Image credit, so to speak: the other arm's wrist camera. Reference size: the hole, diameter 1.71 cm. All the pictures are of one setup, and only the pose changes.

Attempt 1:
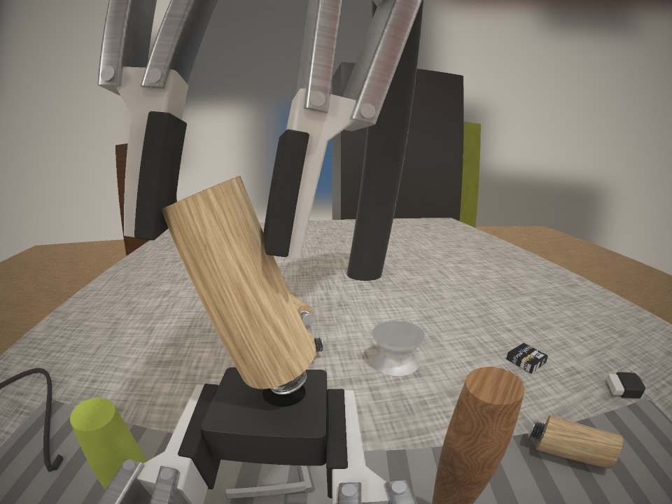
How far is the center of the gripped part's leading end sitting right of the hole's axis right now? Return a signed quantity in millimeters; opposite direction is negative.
2.4
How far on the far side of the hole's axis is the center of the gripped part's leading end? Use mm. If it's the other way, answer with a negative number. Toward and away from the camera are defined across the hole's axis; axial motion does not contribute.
2.5
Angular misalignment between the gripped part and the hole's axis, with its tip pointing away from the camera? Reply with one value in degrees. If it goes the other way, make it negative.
1
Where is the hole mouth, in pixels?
[284, 392]
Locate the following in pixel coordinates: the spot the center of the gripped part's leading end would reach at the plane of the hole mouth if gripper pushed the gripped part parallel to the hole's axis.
[289, 388]

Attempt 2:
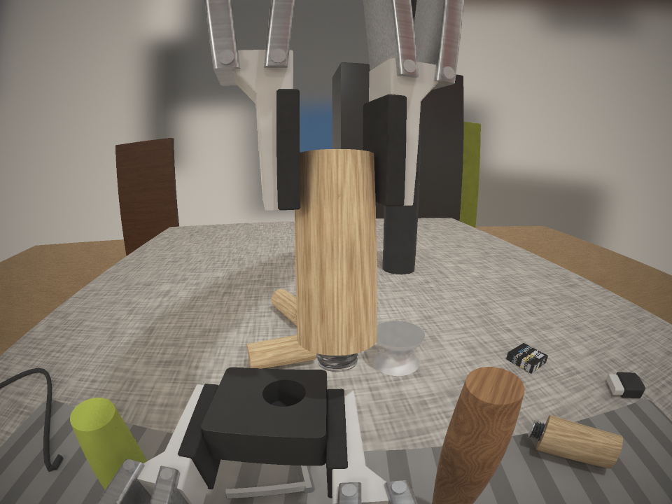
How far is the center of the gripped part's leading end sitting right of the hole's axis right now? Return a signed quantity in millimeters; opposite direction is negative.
21.6
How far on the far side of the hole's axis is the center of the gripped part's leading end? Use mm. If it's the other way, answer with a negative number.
4.9
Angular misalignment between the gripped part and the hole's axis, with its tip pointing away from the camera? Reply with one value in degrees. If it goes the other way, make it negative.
-6
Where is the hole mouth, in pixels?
[284, 392]
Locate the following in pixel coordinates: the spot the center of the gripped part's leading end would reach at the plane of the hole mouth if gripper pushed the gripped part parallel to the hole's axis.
[337, 382]

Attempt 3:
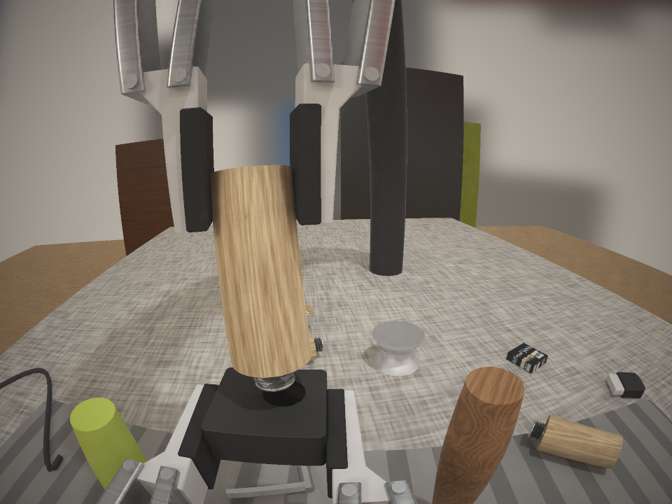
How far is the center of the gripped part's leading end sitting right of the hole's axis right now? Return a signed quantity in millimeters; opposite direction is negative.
-2.9
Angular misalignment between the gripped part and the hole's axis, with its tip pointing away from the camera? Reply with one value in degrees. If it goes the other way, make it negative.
-6
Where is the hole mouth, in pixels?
[284, 392]
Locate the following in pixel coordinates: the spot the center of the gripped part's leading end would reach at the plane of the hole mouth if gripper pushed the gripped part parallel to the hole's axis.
[276, 392]
